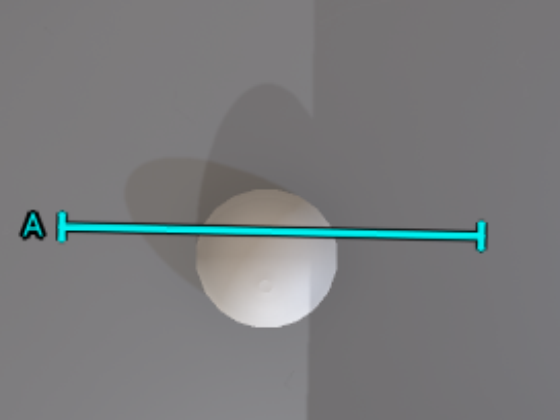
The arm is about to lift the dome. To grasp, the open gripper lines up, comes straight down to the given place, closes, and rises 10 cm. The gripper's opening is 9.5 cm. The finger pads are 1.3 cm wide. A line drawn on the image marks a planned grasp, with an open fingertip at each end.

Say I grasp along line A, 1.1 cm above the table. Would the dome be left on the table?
Yes
